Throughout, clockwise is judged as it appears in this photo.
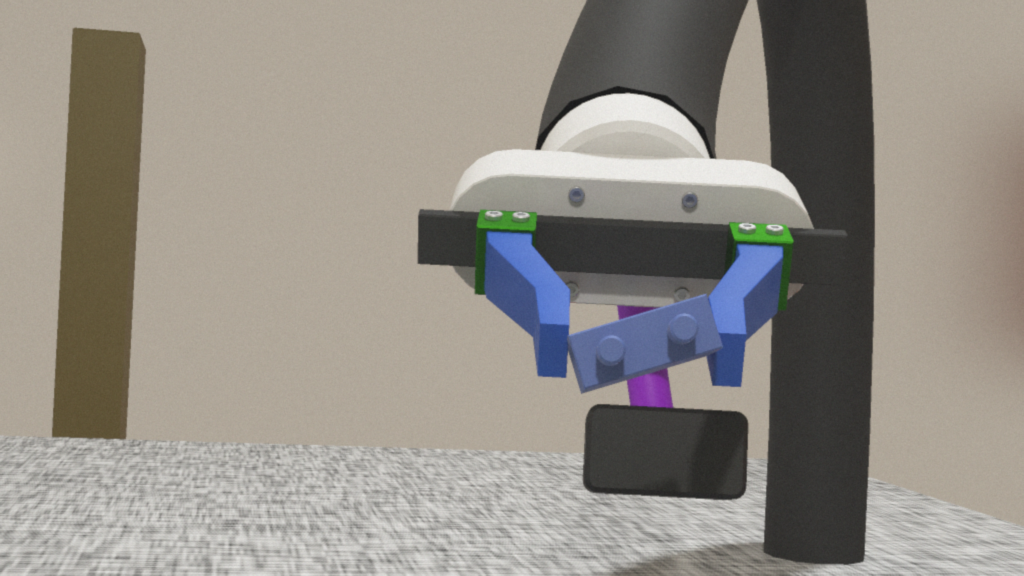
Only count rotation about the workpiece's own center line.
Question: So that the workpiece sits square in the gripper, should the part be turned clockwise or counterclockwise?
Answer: clockwise
